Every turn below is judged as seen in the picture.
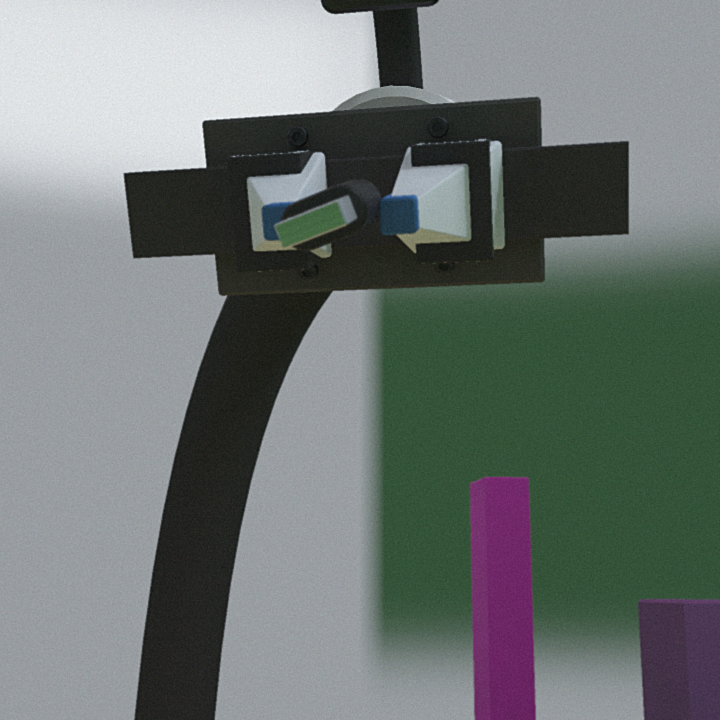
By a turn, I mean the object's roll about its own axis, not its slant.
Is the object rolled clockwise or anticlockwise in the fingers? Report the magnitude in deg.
Anticlockwise, 18°
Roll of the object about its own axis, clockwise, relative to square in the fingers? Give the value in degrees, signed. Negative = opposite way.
-18
